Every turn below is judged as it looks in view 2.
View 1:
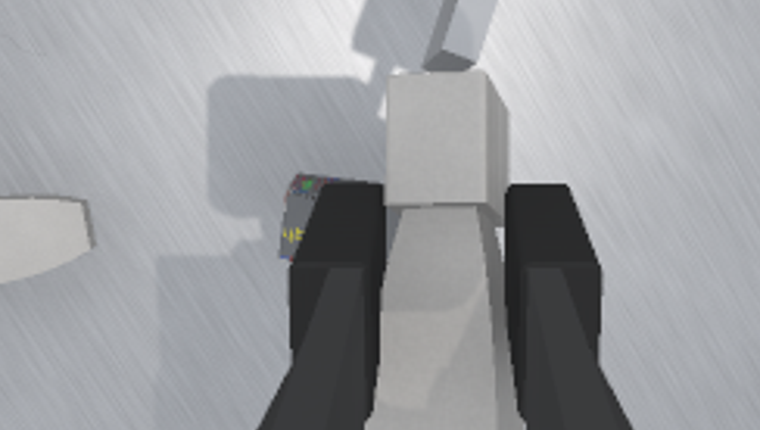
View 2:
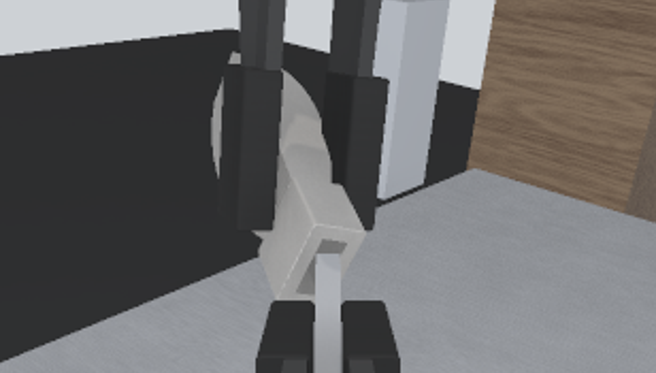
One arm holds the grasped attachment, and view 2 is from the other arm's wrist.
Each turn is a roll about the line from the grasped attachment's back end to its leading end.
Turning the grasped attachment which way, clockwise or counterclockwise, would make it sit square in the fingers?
counterclockwise
